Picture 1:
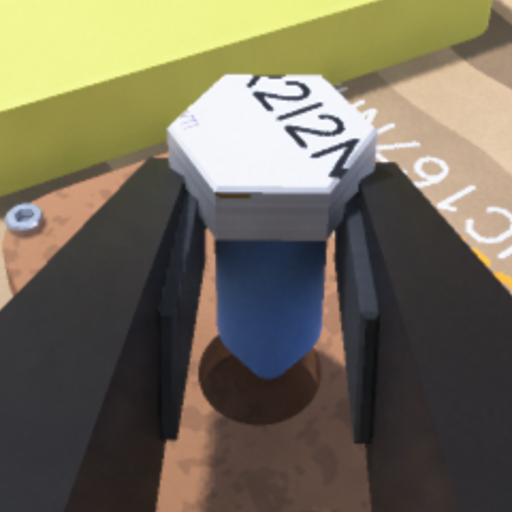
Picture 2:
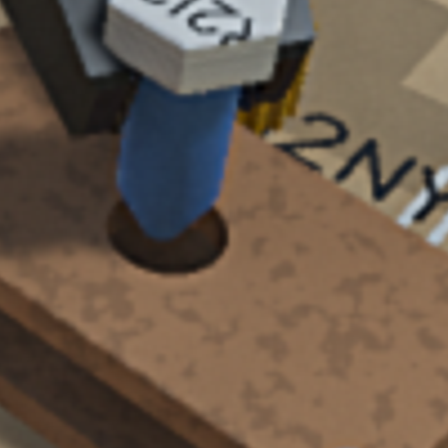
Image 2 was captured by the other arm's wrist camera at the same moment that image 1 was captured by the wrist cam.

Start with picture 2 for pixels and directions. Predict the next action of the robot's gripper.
It's lined up and straight, so guide it straight in.
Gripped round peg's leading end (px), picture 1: (268, 362)
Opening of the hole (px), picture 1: (260, 370)
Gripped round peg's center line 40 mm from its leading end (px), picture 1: (272, 145)
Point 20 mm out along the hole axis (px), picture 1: (261, 273)
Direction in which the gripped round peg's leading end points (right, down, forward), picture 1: [-0.03, 0.84, 0.55]
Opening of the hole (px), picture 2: (167, 230)
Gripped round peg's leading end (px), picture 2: (161, 226)
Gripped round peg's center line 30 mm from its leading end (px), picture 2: (188, 63)
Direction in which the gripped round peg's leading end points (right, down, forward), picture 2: [-0.06, 0.62, 0.78]
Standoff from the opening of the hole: 1.5 mm
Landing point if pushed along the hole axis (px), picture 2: (160, 233)
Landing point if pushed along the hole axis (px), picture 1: (268, 368)

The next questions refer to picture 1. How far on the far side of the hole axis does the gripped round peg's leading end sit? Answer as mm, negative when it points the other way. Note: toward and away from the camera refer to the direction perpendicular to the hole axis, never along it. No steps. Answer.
0.2
